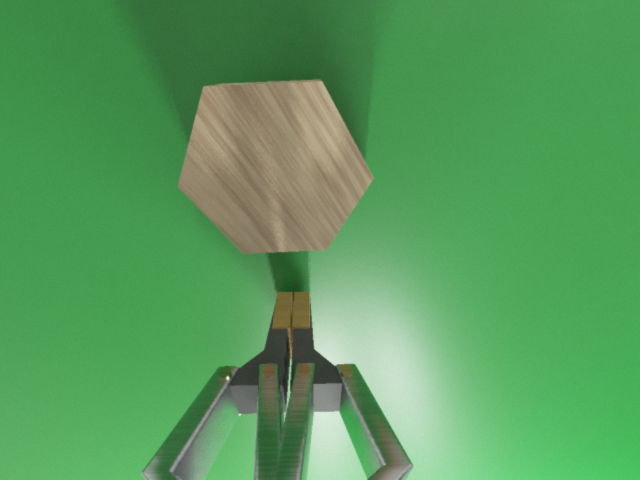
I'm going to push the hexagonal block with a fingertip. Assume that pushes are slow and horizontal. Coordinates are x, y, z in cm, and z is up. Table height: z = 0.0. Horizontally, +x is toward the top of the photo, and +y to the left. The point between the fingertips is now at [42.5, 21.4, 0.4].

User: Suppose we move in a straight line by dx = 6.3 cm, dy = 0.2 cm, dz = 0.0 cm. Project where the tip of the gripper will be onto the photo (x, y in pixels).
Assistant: [279, 192]

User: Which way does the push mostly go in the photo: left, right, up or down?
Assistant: up

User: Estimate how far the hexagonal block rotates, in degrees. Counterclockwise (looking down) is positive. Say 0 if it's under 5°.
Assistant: 0

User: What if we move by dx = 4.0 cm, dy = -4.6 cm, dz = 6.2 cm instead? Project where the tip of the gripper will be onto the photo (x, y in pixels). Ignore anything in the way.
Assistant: [470, 384]
